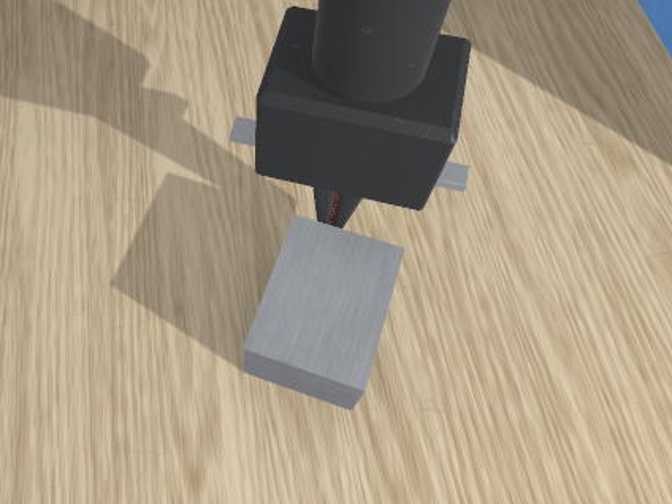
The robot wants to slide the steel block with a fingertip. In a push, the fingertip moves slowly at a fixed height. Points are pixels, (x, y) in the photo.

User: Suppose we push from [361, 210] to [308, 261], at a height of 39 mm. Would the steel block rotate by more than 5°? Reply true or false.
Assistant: true
